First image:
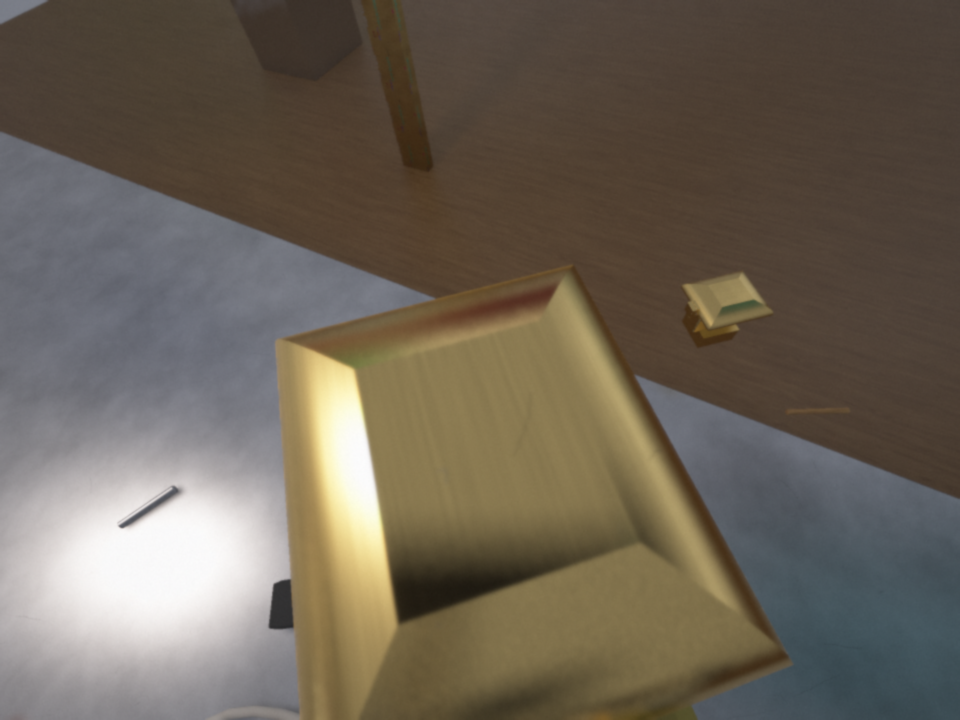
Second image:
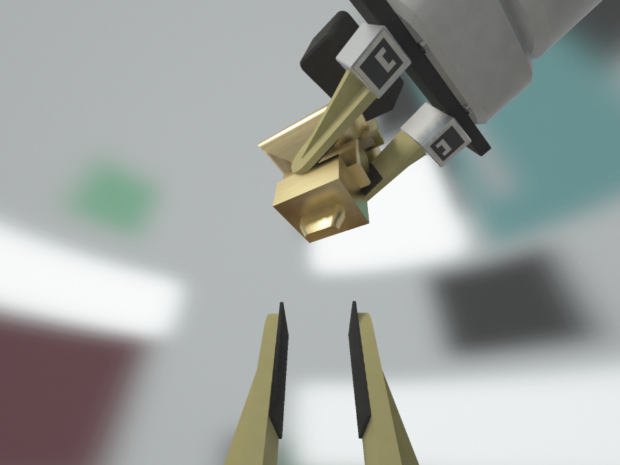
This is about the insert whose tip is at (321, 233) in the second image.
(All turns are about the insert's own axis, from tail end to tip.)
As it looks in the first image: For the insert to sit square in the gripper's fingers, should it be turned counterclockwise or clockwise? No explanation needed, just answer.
clockwise

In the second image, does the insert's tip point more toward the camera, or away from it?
toward

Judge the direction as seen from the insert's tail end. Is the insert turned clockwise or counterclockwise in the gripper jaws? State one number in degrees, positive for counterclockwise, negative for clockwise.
16
